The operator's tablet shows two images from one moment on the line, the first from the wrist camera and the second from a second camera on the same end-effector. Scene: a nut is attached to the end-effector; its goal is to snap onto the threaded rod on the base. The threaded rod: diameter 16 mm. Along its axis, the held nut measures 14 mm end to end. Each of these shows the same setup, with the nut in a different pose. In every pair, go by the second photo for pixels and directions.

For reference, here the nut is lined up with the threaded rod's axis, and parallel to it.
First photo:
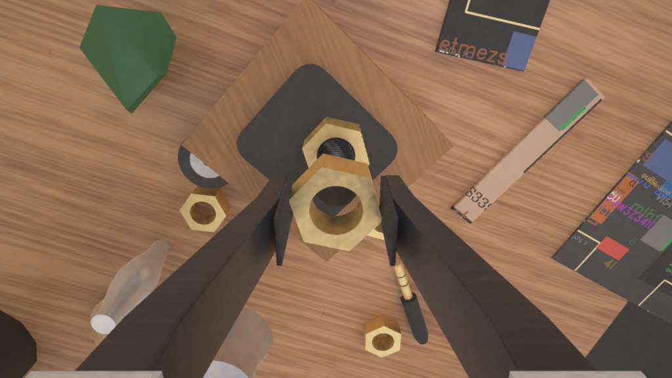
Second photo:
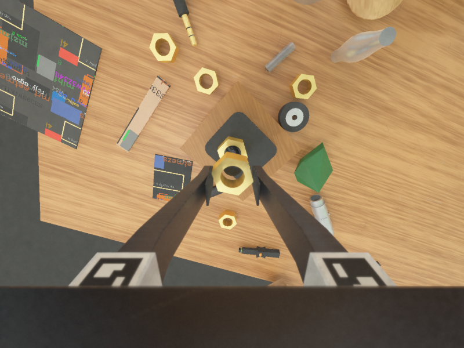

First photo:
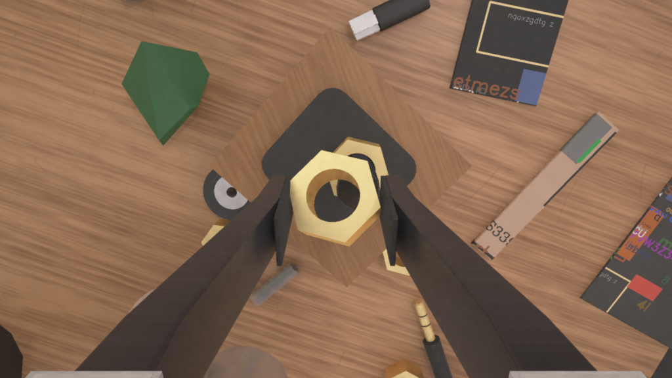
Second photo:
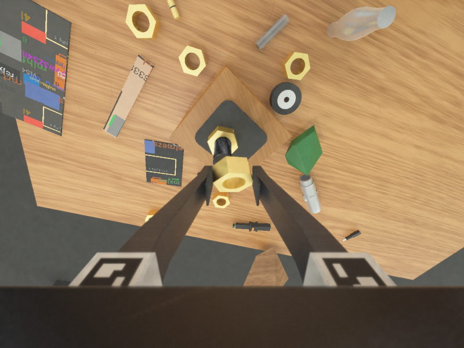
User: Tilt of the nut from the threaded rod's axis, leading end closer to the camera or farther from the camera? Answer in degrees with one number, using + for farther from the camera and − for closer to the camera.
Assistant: -25
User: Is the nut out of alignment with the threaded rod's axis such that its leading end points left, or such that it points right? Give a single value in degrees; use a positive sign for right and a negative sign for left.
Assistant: -5
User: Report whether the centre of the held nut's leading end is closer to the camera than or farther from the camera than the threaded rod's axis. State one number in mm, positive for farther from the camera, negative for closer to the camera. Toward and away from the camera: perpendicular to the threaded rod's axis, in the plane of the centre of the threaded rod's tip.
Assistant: -2.3
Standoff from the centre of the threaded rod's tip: 11.1 mm

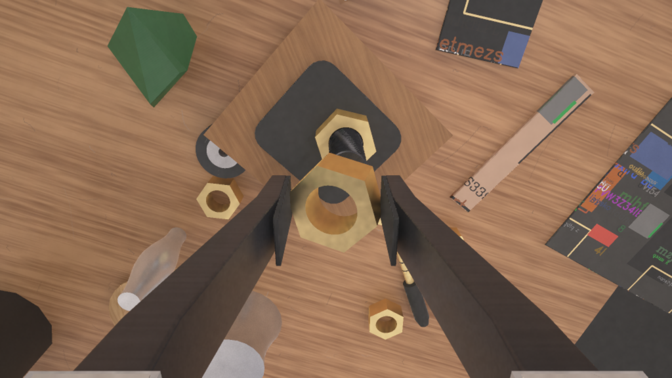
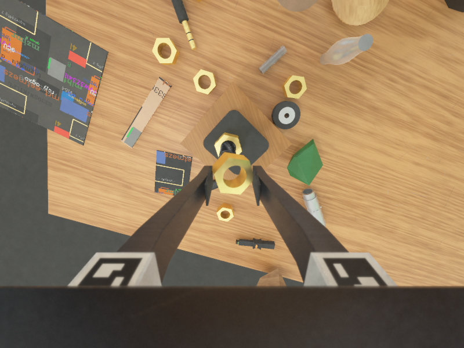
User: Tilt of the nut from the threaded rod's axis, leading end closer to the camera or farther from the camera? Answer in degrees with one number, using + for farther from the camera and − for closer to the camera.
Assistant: +1
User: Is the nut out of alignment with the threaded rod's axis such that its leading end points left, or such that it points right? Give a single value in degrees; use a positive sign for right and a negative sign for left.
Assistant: -15
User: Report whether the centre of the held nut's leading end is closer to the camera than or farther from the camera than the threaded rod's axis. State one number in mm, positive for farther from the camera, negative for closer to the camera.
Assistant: +0.2
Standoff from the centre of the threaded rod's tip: 25.1 mm

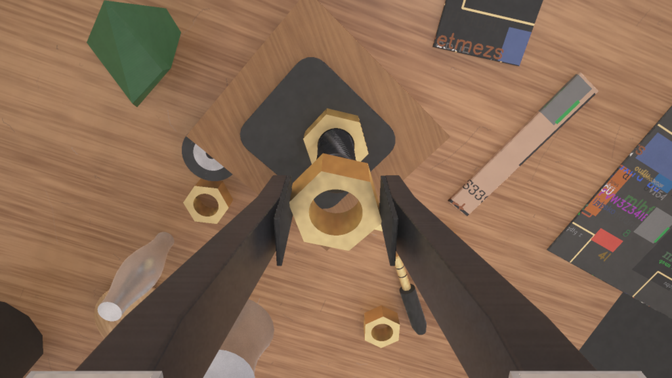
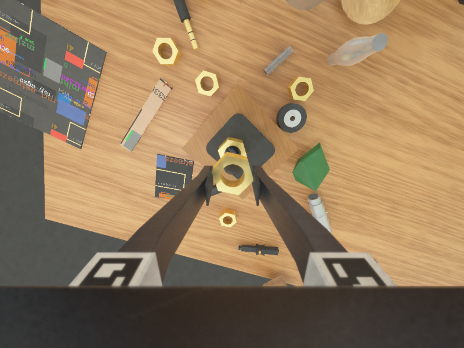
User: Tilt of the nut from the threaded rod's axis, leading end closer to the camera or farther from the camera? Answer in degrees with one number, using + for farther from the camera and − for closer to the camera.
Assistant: +6
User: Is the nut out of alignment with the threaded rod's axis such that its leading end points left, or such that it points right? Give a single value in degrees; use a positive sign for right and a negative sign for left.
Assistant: -1
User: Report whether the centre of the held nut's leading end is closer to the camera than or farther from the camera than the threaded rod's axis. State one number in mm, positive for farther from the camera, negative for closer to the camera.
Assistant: -1.6
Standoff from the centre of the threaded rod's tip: 13.0 mm
